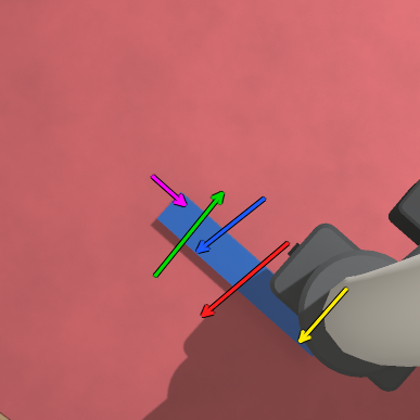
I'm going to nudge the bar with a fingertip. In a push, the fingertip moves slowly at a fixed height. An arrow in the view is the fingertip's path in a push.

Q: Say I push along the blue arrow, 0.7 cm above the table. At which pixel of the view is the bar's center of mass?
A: (247, 273)

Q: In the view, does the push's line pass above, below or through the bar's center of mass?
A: Above it

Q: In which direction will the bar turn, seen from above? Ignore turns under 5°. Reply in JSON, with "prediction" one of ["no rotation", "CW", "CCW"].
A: {"prediction": "CCW"}
